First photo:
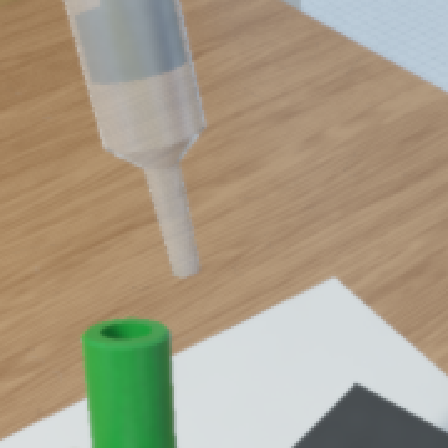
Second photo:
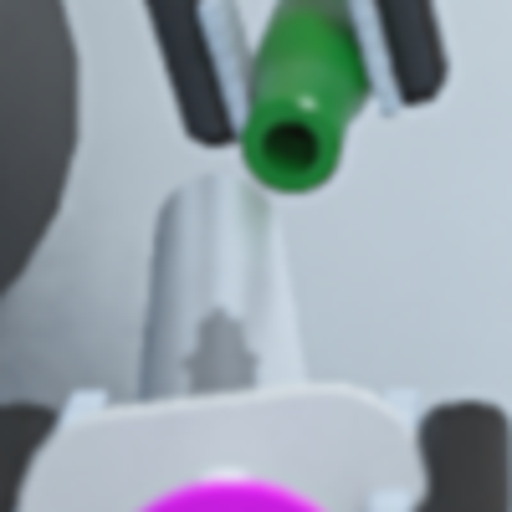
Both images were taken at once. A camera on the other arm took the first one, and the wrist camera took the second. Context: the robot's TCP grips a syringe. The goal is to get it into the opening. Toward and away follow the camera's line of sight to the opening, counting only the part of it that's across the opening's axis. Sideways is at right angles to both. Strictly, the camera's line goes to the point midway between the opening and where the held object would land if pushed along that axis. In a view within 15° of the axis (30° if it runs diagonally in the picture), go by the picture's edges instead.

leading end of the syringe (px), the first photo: x=187, y=271
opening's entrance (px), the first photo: x=126, y=330
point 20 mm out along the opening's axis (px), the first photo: x=113, y=147
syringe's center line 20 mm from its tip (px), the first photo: x=143, y=87
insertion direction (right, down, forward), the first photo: [0.01, 0.91, 0.41]
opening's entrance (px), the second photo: x=290, y=148
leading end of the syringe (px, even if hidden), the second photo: x=216, y=200
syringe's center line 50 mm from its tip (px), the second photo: x=221, y=341
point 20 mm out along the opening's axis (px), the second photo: x=267, y=220
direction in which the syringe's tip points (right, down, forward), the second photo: [-0.17, -0.24, 0.96]
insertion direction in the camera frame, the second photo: [-0.02, -0.38, 0.92]
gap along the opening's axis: 6.4 mm
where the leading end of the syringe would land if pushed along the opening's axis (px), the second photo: x=225, y=178
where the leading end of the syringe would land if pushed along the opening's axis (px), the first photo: x=189, y=325
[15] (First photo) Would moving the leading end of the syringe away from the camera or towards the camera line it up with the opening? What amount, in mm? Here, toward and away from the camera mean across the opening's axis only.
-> towards, 0.7 mm
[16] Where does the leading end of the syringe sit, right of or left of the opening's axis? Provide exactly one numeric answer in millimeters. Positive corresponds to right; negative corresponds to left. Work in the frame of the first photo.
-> 7.1
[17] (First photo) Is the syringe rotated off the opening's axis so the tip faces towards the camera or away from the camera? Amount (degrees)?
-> away, 5.1°
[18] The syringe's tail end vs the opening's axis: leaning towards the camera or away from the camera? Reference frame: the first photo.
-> towards
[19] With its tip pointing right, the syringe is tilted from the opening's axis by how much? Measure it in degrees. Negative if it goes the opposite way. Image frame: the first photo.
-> 10.7
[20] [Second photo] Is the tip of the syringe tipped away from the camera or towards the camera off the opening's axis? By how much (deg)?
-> away, 10.8°
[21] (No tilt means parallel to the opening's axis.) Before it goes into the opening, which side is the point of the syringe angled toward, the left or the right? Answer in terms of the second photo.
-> It's angled toward the left.
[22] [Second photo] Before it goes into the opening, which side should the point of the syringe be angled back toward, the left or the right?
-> It should be angled back toward the right.
